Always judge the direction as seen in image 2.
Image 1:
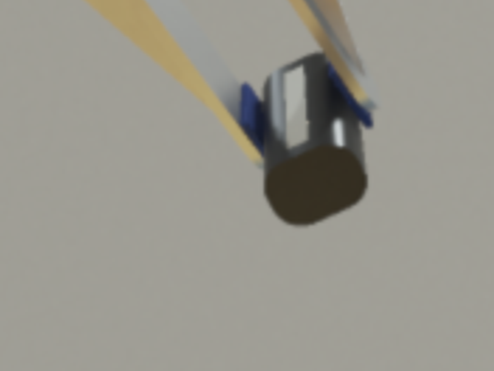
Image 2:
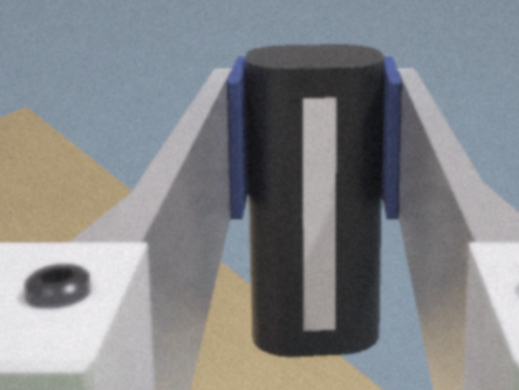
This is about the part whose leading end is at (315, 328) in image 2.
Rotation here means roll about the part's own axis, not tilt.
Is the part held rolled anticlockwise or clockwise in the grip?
Anticlockwise
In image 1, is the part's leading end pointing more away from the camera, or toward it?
Toward
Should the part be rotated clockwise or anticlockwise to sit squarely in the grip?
Clockwise
